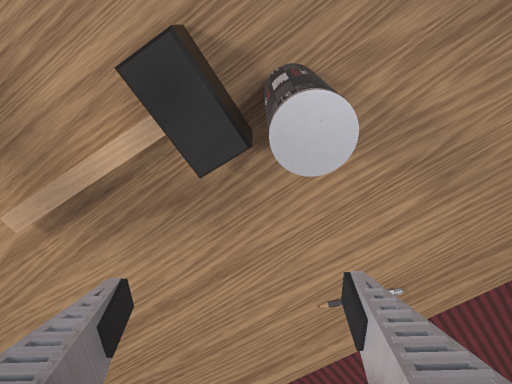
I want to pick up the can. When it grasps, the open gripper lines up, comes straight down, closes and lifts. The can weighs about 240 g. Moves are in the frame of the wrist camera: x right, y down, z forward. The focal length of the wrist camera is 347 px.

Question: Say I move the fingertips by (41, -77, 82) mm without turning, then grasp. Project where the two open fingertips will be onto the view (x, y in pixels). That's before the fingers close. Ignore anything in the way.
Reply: (243, 131) and (374, 126)

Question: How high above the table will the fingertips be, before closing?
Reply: 120 mm

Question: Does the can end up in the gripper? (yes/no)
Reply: yes

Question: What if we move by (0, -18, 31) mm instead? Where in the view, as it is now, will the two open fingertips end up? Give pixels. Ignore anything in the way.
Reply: (154, 236) and (326, 231)

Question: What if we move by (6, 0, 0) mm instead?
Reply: (146, 292) and (357, 286)

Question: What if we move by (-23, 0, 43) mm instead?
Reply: (116, 267) and (275, 263)

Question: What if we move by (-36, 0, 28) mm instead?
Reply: (75, 274) and (249, 269)

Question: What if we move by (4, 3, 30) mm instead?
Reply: (162, 280) and (334, 275)

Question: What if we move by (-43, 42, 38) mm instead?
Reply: (73, 355) and (237, 350)

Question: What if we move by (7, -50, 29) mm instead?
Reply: (168, 168) and (342, 162)

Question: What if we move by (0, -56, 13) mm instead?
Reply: (142, 152) and (334, 146)
